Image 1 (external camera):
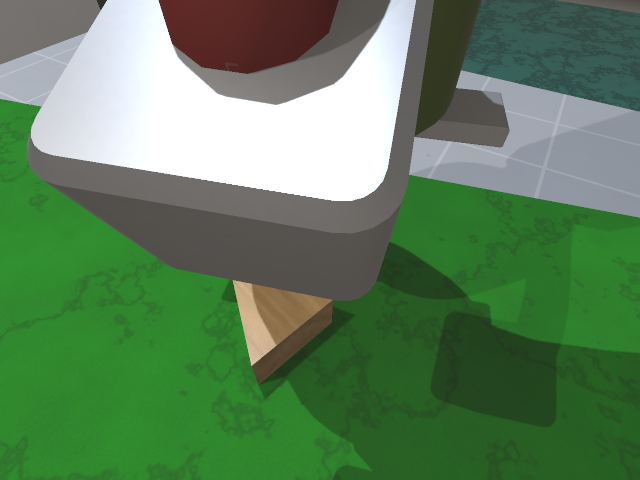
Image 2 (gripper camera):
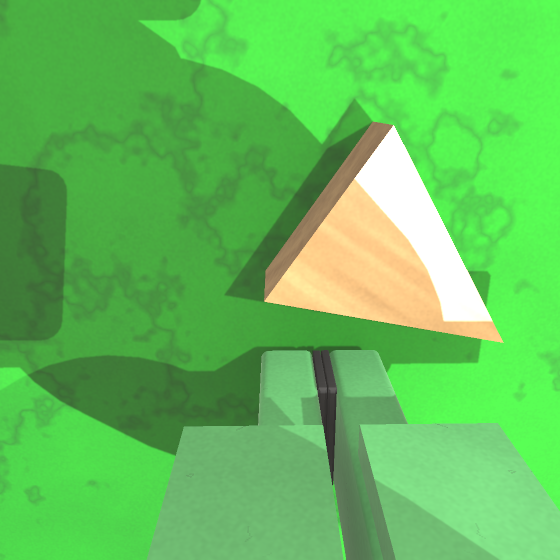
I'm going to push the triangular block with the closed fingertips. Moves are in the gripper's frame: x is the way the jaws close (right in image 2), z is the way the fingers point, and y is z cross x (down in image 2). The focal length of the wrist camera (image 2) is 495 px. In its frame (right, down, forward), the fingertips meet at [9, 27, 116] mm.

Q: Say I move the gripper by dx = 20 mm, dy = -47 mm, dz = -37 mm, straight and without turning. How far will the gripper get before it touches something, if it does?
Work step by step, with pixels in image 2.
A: Path of the gripper's tip: [319, 395] to [504, 243]
Height above the table: 5 mm to 42 mm
After 16 mm, a finger hits the triangular block at [413, 319].
Answer: About 16 mm
